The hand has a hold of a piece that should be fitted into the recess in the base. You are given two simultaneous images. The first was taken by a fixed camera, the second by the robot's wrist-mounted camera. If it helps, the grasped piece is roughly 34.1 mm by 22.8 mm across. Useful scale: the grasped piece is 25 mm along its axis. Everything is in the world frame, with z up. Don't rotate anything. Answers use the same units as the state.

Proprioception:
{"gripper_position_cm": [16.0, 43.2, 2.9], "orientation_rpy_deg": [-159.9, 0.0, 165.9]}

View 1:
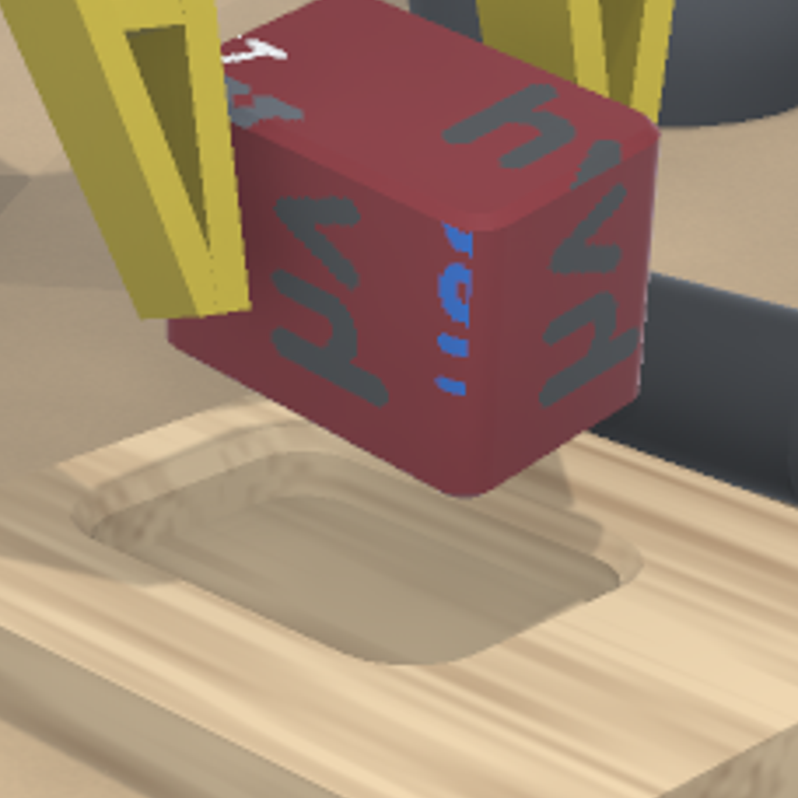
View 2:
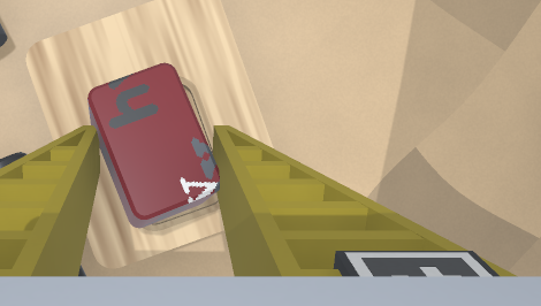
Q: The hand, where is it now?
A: [16.0, 43.2, 2.9]
